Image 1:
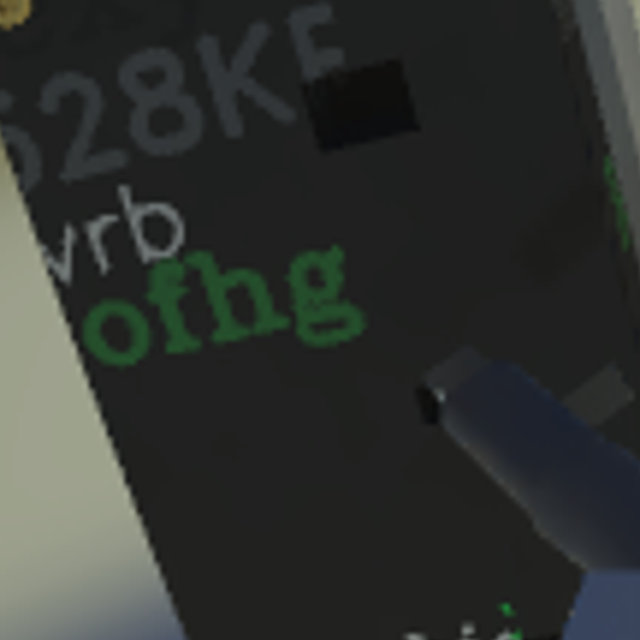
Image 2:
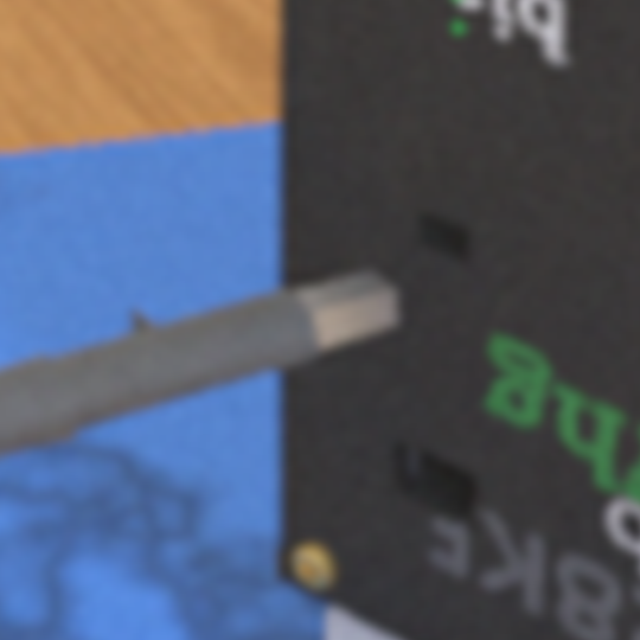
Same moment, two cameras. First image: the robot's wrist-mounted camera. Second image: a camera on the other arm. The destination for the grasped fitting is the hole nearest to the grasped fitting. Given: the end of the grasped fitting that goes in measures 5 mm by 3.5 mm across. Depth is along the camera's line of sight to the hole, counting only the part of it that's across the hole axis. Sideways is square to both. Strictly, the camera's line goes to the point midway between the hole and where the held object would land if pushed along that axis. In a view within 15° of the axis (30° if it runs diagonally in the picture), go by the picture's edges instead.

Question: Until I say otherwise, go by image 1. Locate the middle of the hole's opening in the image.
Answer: (447, 401)
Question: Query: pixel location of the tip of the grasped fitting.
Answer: (453, 373)
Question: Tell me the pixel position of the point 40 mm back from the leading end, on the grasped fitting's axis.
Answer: (623, 528)
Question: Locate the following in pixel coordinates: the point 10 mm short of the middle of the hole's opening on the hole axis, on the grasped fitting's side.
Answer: (433, 448)
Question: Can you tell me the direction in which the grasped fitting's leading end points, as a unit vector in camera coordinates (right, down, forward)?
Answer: [-0.42, -0.37, 0.83]
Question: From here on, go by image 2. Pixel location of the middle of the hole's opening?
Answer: (444, 237)
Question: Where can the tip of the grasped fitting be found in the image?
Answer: (386, 296)
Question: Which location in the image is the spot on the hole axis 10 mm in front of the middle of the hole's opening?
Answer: (378, 291)
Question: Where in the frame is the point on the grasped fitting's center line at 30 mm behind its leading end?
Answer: (80, 388)
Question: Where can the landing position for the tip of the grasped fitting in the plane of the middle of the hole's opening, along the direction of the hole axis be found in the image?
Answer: (419, 268)
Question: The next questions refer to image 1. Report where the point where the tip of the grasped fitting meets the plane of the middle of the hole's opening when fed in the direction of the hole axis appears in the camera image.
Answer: (459, 350)
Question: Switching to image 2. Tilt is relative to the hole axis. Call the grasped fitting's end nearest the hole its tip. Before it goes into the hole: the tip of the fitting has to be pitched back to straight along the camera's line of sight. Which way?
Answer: Away from the lens
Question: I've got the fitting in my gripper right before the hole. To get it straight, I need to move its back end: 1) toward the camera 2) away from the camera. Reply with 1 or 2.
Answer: 1
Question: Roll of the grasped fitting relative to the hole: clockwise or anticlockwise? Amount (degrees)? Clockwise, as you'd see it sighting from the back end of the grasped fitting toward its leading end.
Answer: Hard to tell from this view: probably between 10 degrees anticlockwise and 39 degrees anticlockwise. I'd look again from closer, or from another side.
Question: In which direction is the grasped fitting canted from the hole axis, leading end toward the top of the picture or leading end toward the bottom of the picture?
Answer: down
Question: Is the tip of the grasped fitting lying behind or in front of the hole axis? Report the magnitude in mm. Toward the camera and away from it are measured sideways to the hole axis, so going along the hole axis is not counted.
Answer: behind, 5.3 mm
